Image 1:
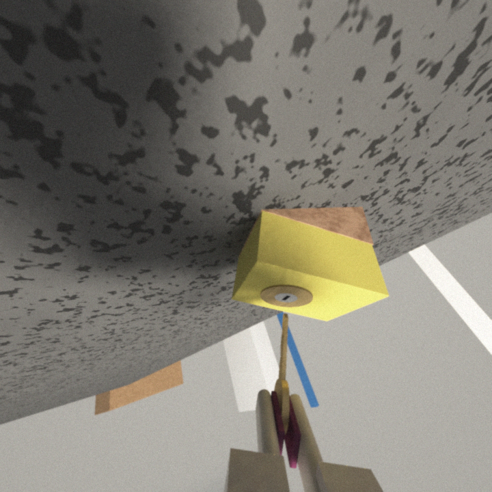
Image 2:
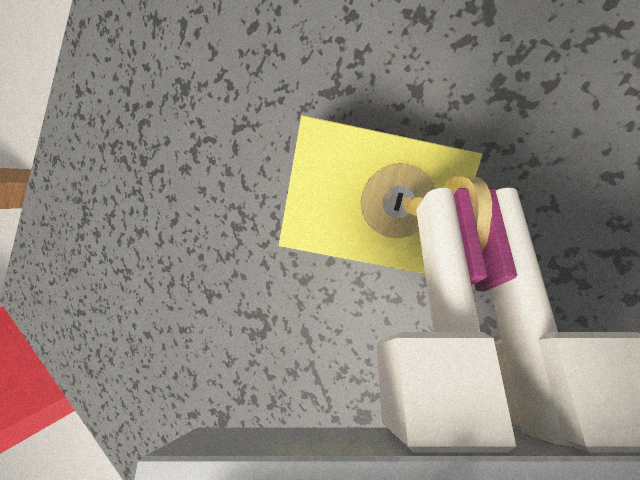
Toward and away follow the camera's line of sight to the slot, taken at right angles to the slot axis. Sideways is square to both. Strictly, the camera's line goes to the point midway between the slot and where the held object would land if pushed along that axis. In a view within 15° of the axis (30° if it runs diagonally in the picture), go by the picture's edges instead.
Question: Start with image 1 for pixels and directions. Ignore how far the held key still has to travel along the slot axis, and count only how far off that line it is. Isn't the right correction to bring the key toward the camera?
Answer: Yes

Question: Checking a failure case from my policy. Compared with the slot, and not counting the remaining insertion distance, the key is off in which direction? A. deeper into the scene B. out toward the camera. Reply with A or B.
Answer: A

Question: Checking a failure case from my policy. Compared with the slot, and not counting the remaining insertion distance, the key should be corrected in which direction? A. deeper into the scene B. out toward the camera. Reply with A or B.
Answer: B

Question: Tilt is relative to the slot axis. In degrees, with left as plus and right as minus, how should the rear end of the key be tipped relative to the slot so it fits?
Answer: -3°

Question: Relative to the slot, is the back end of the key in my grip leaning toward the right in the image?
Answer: No

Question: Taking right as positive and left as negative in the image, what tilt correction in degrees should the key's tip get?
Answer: -3°
